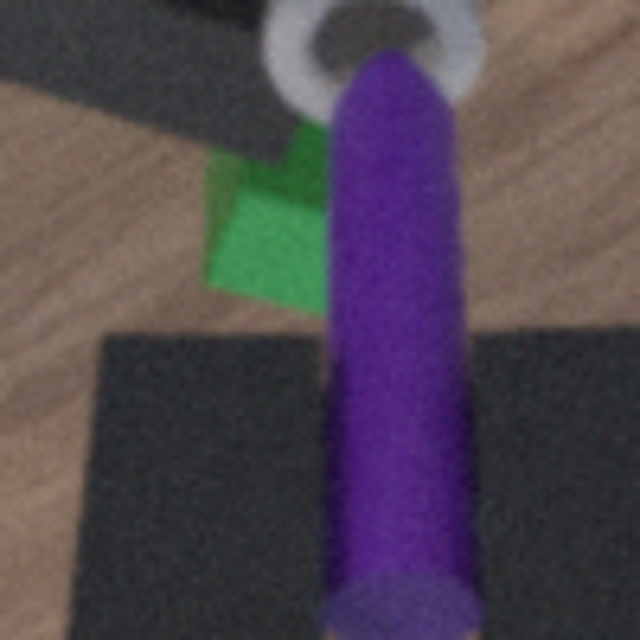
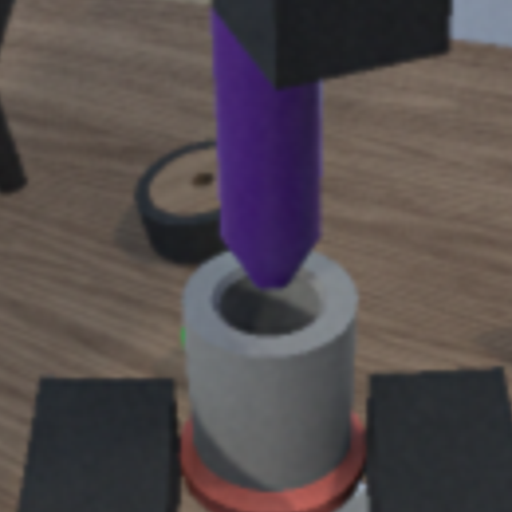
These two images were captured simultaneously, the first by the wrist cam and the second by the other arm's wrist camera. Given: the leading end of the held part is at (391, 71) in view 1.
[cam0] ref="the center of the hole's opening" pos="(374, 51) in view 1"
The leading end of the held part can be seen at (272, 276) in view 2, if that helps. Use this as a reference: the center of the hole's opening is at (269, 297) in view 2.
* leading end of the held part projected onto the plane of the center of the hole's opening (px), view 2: (272, 287)
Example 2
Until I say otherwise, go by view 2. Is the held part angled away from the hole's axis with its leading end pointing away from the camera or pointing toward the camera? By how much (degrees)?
0 degrees
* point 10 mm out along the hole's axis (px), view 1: (375, 144)
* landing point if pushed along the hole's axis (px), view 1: (391, 59)
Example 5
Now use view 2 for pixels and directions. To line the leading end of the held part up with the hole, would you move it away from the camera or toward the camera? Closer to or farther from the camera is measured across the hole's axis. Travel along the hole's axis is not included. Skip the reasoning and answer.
toward
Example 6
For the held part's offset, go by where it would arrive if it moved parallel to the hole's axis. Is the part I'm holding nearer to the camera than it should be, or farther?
It's farther than it should be.
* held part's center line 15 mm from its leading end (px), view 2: (269, 139)
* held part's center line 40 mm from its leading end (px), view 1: (400, 516)
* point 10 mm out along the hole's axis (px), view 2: (267, 210)
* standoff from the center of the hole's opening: 0.0013 m
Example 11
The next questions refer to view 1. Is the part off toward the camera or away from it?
away
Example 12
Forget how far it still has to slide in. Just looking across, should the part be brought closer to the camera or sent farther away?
closer
